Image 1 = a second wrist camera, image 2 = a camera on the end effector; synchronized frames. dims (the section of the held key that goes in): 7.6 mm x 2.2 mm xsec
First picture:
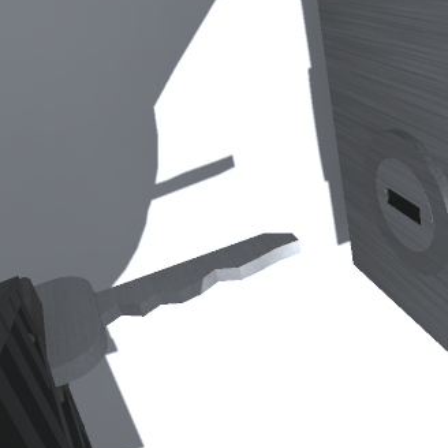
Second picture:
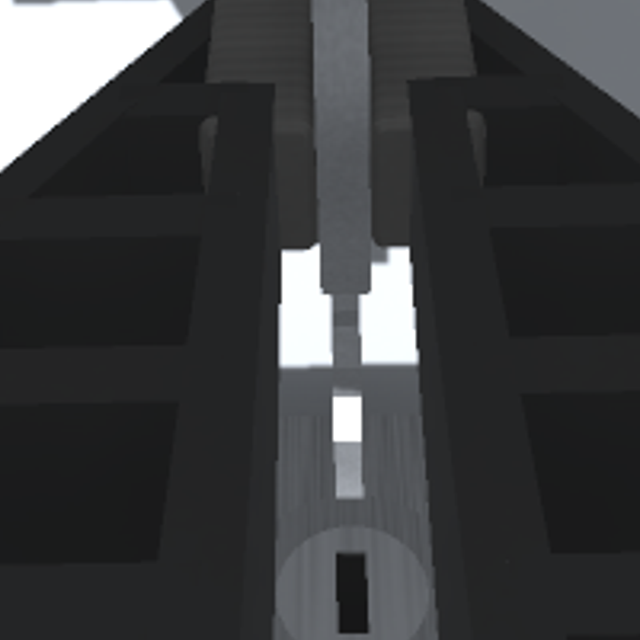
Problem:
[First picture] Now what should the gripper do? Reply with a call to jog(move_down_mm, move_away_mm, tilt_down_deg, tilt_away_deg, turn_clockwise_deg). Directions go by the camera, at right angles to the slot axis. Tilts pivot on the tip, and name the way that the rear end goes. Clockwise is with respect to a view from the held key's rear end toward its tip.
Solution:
jog(0.0, 0.0, 0, 0, 0)
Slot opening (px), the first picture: [402, 205]
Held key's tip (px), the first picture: [296, 242]
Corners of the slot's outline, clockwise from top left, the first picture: [385, 186], [420, 207], [421, 225], [387, 202]
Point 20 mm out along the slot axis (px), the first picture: [256, 257]
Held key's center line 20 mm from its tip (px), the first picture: [159, 290]
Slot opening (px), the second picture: [352, 591]
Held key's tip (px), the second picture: [349, 485]
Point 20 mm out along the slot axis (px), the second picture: [347, 439]
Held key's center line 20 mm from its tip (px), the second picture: [345, 311]
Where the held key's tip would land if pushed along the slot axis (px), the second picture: [352, 591]
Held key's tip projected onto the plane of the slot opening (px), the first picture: [402, 205]
